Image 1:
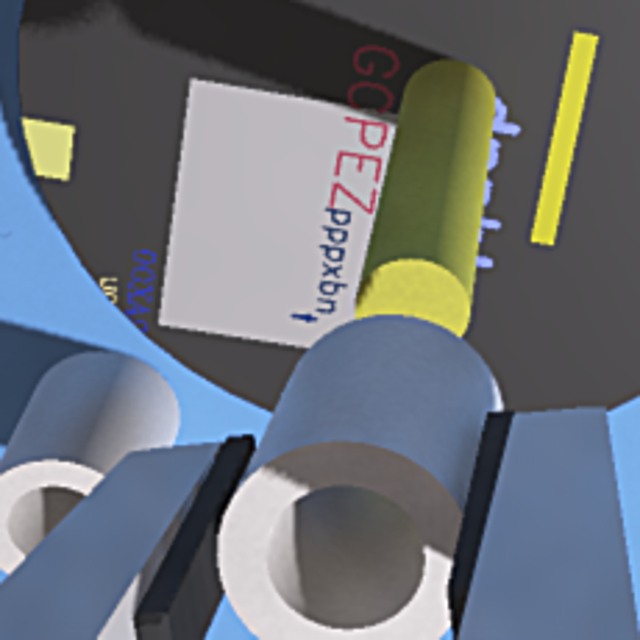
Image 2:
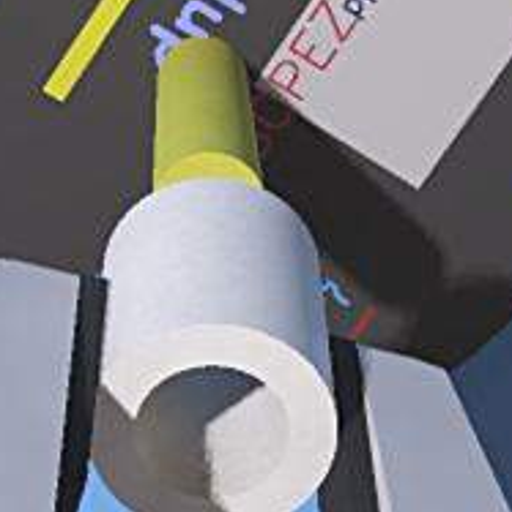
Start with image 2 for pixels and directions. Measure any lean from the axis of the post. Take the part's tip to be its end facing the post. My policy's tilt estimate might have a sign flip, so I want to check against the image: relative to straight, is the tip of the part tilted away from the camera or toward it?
The tip is tilted toward the camera.
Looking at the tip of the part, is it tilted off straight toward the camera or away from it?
Toward
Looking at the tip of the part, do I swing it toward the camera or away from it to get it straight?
Away
